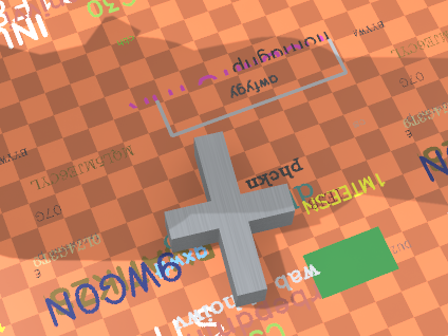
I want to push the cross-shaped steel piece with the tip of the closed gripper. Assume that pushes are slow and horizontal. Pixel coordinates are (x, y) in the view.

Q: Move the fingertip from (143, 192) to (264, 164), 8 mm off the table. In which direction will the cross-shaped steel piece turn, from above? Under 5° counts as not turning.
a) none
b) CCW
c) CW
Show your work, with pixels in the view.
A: In the view, it goes mostly right.
The center of mass is at (229, 218).
The push's line passes above the center of mass.
Pushing right, above the center of mass, turns it clockwise.
Answer: c
